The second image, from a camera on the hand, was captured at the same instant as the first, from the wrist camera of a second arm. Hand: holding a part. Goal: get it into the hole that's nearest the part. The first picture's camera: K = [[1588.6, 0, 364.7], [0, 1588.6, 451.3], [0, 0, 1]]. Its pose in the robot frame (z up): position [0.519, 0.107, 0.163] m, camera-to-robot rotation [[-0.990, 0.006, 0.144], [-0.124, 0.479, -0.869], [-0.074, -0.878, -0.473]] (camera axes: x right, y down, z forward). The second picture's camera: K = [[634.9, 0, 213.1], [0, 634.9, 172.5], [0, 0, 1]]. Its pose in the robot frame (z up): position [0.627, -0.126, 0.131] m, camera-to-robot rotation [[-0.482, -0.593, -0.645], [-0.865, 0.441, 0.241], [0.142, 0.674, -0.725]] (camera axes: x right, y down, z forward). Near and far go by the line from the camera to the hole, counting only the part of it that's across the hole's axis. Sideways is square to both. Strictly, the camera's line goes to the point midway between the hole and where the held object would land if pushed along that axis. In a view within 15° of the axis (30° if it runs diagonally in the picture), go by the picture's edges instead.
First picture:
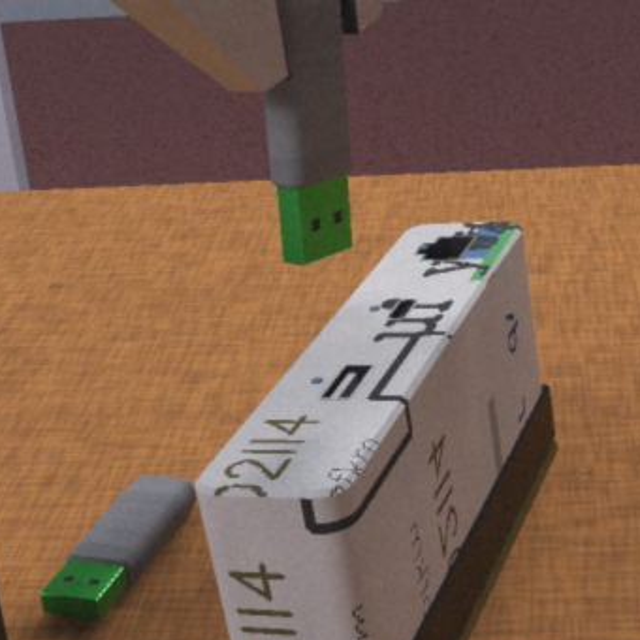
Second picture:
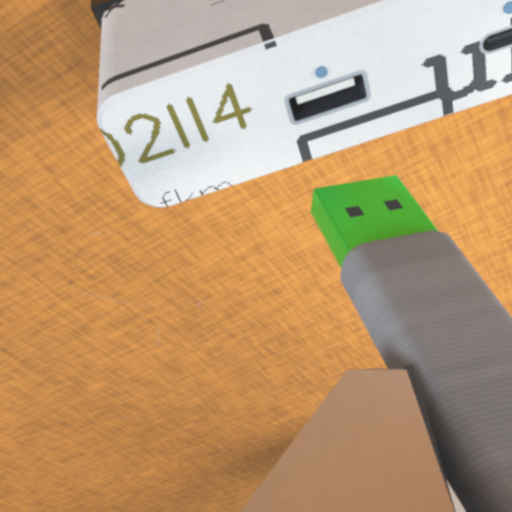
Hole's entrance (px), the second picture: (327, 98)
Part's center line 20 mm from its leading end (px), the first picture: (308, 126)
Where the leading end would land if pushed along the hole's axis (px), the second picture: (312, 103)

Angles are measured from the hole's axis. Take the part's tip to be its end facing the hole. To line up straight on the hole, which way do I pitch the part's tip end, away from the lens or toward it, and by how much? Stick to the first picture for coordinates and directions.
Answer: Away from the lens, 5°

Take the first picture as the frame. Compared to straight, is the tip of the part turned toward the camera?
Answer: Yes

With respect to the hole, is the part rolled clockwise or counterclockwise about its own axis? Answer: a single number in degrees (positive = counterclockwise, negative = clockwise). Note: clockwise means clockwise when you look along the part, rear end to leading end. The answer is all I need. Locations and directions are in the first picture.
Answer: -18
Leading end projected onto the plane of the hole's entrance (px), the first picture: (342, 388)
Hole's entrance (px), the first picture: (347, 381)
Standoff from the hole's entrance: 23 mm

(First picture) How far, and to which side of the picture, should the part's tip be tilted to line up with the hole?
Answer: 5° to the right
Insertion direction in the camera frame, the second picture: [-0.12, -0.61, 0.78]
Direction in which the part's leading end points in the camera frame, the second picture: [-0.24, -0.61, 0.75]
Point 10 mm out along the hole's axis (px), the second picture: (344, 132)
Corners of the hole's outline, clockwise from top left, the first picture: (345, 365), (373, 365), (348, 398), (320, 398)
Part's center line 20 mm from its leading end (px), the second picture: (426, 307)
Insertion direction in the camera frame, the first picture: [0.15, 0.88, 0.44]
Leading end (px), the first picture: (318, 255)
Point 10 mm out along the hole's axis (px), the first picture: (337, 325)

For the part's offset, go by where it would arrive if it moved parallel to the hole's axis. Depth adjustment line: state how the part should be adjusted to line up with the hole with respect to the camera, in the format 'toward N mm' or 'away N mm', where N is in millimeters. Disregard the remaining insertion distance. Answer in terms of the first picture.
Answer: away 2 mm

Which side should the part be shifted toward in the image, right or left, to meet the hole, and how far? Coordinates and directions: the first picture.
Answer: Right, 1 mm

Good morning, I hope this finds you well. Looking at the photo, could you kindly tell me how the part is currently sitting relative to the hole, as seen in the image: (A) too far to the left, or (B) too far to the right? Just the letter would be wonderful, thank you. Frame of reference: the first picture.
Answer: A
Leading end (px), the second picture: (353, 193)

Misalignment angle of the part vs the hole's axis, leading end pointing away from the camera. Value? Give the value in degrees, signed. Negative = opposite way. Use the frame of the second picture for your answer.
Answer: -4

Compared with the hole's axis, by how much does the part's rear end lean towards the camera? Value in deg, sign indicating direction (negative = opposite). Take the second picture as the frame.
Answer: -4
